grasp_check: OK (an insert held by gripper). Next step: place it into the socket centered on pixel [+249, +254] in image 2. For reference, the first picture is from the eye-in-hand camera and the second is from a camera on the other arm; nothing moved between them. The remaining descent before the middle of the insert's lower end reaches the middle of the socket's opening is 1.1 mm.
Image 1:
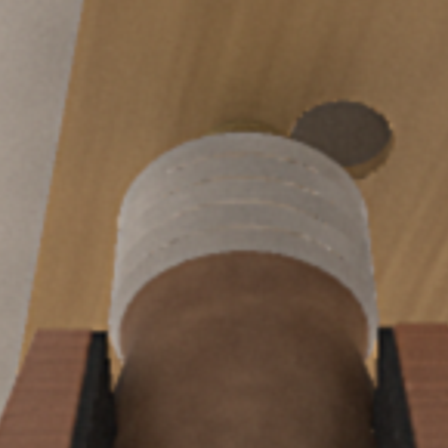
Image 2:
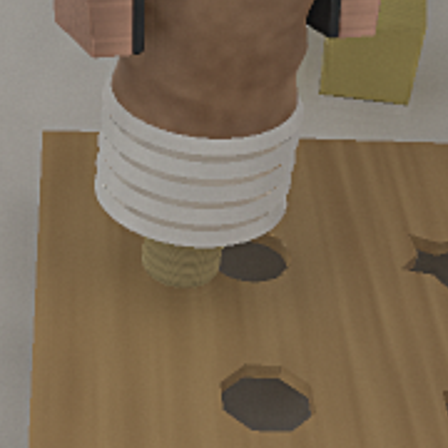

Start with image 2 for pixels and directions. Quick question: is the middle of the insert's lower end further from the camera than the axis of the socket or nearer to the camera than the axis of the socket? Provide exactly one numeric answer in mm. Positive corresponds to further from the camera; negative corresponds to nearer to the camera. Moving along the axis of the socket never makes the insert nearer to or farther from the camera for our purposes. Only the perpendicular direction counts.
-6
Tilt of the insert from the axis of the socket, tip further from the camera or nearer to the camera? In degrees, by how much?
Nearer, 4°
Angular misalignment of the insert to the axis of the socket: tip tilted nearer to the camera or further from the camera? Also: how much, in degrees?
Nearer, 4°
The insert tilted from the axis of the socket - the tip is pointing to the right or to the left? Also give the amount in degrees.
Left, 1°
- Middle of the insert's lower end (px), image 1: [243, 155]
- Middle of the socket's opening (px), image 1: [341, 143]
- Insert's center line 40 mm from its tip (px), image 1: [244, 389]
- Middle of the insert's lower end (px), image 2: [180, 265]
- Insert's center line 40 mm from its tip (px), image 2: [209, 48]
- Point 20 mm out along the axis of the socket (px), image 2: [264, 157]
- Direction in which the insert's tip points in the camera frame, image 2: [-0.04, 0.78, 0.62]
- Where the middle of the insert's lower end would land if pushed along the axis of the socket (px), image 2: [179, 270]
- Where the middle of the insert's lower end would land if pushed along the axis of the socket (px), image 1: [243, 150]
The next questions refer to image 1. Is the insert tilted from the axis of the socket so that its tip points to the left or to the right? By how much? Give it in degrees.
Left, 2°
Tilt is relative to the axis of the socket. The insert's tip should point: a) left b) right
b
